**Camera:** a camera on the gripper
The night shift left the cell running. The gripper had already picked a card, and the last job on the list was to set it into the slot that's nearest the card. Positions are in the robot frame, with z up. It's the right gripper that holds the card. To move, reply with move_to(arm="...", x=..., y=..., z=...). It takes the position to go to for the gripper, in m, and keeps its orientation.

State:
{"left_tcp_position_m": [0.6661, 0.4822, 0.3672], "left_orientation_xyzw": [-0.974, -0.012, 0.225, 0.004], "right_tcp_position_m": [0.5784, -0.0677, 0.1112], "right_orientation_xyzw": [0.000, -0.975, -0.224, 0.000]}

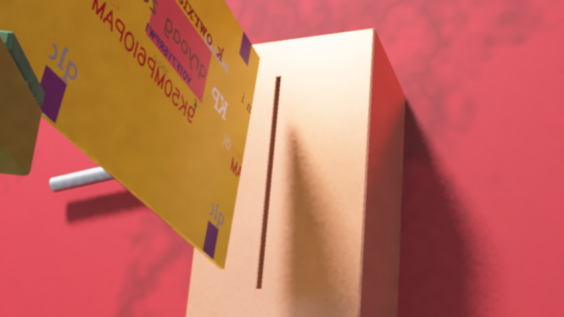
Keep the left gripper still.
move_to(arm="left", x=0.6661, y=0.4822, z=0.3672)
